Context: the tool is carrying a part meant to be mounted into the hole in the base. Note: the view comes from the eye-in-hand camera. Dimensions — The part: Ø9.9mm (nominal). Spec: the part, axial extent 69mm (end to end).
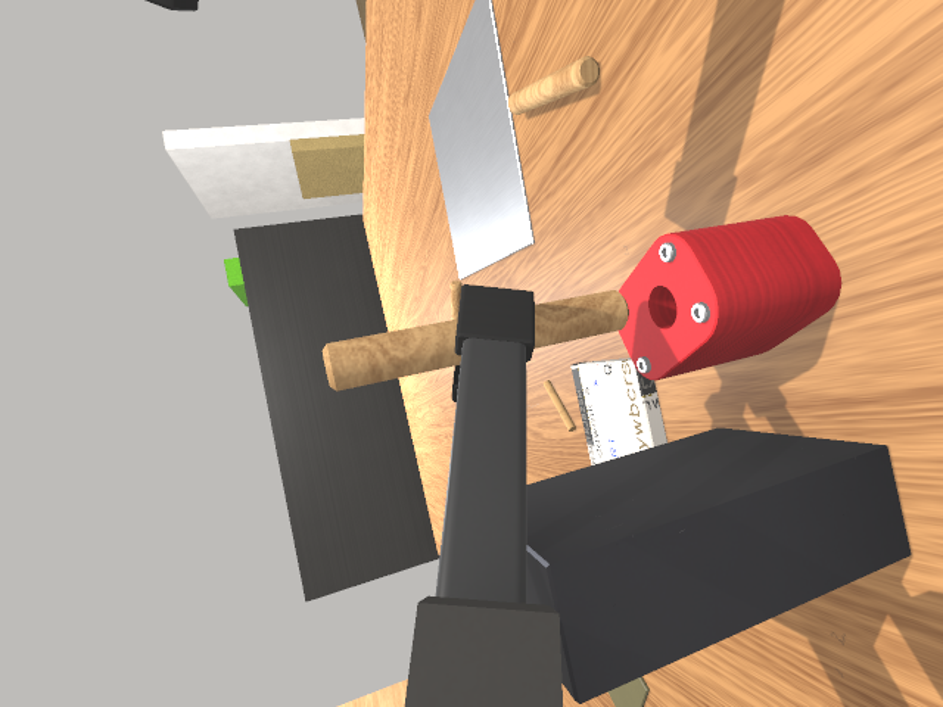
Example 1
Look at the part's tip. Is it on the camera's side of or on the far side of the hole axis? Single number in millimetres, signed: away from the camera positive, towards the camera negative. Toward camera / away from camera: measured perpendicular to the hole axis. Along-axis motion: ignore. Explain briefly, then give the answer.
Tip at (619, 309), hole at (662, 307)
Gap along the axis ≈ 8.9 mm
Pushed straight in, it lands at (650, 303)
Its miss has a component of 10.4 px away from the camera
Scale that way ≈ 2.54 px/mm
Offset = 10.4 / 2.54 = 4.1 mm
Final answer: 4.1
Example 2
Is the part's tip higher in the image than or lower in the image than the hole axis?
Higher
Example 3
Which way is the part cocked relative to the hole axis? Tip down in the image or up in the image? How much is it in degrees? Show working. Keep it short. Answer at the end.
Tip at (619, 309)
50 mm back along its center line: (418, 350)
If it were straight, that would be at (418, 349)
The difference has a component of 0.1 px down in the image
At about 4.67 px/mm, that's 0.1 / 4.67 = 0.0 mm
Its back end leans asin(0.0 / 50) = 0° that way
Final answer: 0°
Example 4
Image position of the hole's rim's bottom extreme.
(666, 329)
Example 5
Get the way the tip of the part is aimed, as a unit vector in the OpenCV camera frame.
[0.94, -0.20, 0.28]
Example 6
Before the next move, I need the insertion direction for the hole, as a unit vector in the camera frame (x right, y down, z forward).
[0.94, -0.20, 0.28]
